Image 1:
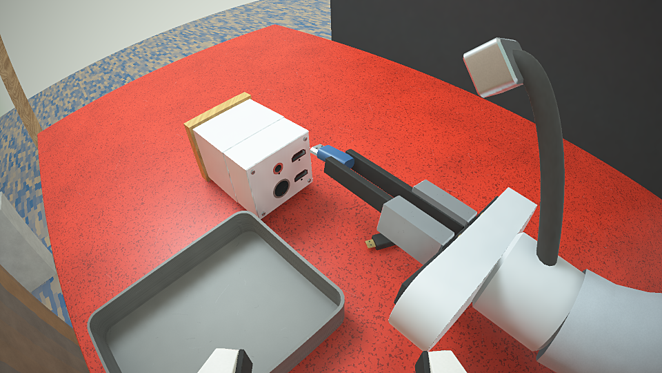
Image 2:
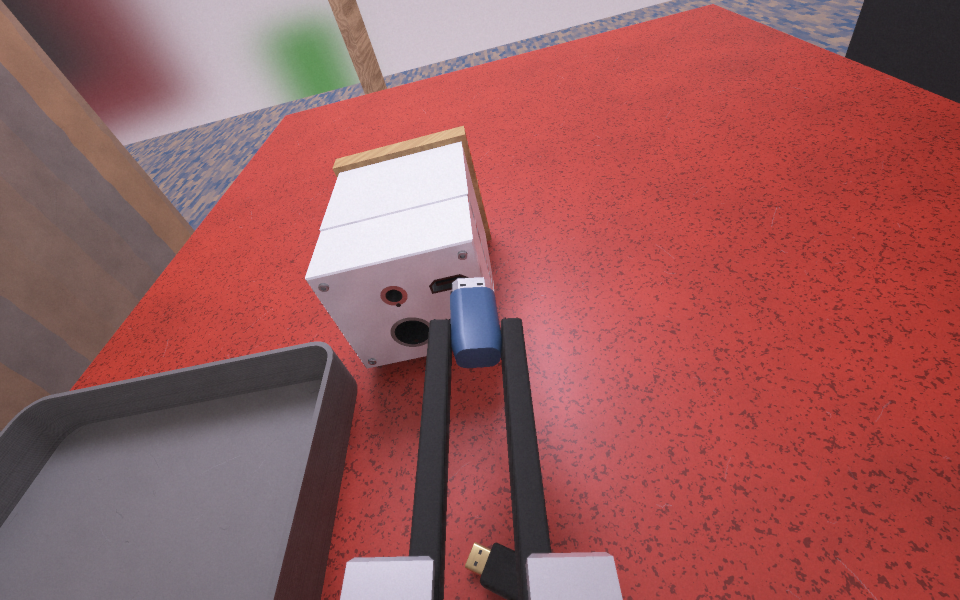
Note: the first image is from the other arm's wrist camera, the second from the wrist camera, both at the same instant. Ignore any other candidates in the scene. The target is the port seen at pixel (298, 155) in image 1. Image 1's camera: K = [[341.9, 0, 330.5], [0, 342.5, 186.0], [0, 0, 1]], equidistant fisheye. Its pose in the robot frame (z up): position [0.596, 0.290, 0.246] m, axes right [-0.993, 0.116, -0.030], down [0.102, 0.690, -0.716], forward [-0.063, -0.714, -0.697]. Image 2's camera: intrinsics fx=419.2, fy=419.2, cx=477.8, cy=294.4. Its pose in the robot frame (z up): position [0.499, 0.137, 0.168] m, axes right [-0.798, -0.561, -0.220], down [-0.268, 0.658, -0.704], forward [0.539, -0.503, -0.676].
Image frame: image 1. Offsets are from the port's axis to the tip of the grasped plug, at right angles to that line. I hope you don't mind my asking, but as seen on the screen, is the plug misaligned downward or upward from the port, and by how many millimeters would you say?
Upward, 13.2 mm
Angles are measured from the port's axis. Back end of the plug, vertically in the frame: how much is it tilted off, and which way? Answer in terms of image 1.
2°, up
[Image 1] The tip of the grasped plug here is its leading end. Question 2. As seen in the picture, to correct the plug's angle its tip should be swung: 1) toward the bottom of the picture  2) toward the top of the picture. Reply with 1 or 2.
2
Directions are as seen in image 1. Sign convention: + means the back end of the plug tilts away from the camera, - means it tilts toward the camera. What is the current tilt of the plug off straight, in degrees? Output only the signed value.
-2
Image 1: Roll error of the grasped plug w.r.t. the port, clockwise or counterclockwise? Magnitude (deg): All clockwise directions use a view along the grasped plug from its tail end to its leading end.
clockwise, 12°
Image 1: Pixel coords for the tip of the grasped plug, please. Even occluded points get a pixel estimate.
(315, 147)
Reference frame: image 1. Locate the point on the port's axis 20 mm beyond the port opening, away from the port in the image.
(314, 164)
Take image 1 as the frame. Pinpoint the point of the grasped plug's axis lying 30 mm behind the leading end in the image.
(341, 160)
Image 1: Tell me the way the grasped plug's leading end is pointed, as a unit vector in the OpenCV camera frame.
[-0.73, -0.42, 0.54]
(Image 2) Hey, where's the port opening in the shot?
(449, 283)
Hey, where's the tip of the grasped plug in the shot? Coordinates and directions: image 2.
(470, 282)
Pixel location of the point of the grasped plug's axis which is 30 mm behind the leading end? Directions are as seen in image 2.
(476, 339)
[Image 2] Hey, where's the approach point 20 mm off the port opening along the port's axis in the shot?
(450, 318)
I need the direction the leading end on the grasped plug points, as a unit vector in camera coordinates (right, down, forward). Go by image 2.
[-0.07, -0.64, 0.77]
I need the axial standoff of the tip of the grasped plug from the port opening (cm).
1.18 cm
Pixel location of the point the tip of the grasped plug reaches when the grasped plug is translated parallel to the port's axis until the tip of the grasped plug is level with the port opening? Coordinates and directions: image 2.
(468, 262)
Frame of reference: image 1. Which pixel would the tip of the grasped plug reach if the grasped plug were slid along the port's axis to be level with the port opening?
(306, 142)
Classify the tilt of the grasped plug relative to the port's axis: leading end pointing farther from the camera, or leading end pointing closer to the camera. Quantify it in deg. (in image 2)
farther, 3°
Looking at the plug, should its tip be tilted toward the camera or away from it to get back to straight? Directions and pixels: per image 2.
toward
